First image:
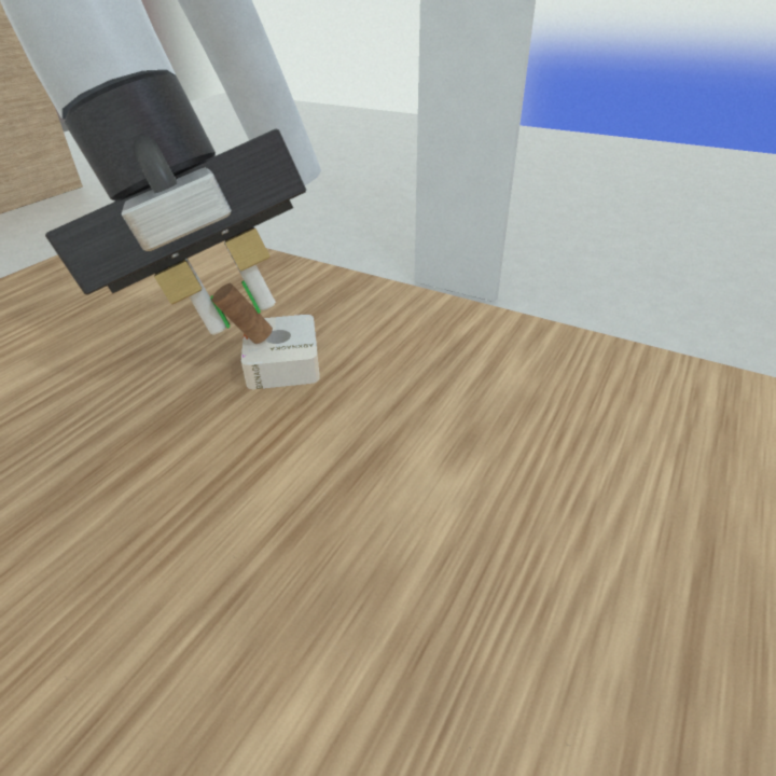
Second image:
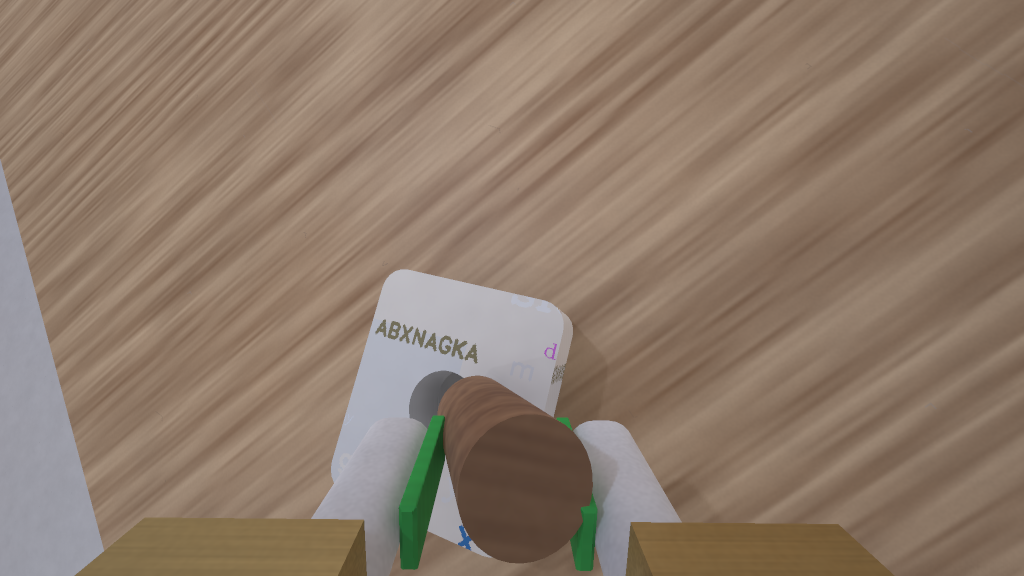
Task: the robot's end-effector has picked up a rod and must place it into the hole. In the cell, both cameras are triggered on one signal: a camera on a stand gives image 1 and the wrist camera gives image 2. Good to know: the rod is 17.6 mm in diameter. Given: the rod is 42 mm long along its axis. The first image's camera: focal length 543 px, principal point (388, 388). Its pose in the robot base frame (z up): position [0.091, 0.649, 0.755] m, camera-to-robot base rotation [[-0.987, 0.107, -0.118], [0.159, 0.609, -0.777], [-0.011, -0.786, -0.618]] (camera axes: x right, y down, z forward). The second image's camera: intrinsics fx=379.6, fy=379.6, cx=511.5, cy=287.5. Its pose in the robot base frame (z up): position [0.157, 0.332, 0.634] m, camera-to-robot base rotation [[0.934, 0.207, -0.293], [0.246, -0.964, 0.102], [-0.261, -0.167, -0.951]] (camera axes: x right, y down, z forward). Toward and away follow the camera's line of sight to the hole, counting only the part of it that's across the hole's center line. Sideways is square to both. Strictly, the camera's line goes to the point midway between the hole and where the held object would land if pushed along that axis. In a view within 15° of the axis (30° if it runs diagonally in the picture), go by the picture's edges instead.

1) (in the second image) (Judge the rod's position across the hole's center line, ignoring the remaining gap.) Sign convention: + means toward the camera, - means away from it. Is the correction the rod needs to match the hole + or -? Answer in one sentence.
The correction is -.
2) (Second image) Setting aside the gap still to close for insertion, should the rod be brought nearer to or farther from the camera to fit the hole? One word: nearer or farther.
farther
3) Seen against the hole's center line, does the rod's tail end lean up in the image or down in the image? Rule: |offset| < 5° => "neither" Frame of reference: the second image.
Down
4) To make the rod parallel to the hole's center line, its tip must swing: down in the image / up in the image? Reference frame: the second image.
Down
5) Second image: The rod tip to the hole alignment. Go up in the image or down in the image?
Up
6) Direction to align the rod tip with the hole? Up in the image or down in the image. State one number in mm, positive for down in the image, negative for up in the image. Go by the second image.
-3.8
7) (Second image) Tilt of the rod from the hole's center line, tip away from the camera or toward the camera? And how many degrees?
Away, 26.8°
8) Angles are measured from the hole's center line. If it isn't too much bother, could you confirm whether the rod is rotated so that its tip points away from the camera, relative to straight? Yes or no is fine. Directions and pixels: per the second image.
Yes
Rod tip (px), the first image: (262, 334)
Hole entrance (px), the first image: (277, 336)
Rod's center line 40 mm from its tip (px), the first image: (224, 295)
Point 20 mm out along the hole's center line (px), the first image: (274, 312)
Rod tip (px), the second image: (475, 414)
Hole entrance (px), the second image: (442, 408)
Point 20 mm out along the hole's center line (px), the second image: (399, 422)
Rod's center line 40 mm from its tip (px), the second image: (522, 479)
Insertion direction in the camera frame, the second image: [0.26, 0.17, 0.95]
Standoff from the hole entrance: 4.4 mm
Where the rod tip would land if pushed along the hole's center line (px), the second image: (482, 411)
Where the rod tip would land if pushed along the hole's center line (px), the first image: (263, 339)
